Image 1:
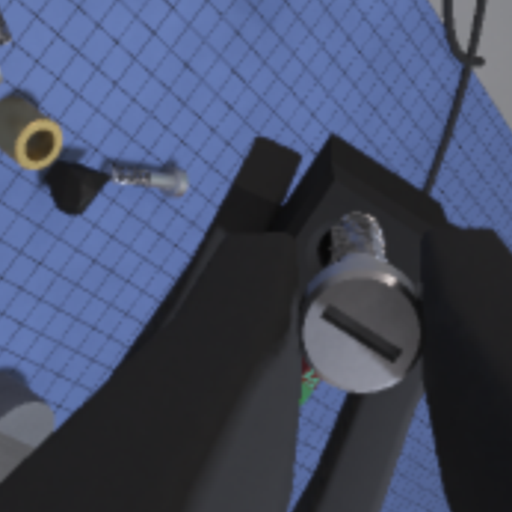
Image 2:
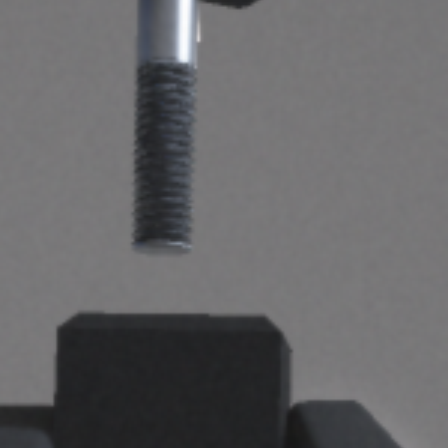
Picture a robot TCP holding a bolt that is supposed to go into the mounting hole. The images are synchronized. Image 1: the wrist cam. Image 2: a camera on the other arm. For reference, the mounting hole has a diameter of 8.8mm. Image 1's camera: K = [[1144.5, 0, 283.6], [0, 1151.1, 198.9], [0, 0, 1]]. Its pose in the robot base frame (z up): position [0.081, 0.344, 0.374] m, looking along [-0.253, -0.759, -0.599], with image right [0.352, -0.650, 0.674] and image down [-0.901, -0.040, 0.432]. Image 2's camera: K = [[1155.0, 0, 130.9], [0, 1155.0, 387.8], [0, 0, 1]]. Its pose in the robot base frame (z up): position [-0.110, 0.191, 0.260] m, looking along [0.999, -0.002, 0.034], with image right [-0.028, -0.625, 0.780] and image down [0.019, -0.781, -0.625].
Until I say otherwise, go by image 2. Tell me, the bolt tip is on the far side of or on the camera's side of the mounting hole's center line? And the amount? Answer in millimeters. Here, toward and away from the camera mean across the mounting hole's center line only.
far side, 6 mm
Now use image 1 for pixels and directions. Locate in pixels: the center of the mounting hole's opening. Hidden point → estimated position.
[343, 254]
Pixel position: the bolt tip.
[356, 236]
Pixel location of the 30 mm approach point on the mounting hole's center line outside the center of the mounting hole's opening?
[345, 314]
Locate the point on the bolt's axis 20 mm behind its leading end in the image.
[358, 273]
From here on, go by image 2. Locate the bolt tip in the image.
[161, 250]
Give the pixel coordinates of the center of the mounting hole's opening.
[163, 323]
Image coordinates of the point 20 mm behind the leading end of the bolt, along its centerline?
[165, 93]
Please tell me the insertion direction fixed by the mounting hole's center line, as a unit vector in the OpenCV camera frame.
[-0.03, 1.00, -0.05]
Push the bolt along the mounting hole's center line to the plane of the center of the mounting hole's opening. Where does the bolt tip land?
[159, 328]
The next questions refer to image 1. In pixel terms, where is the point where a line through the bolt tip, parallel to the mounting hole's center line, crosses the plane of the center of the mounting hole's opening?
[355, 221]
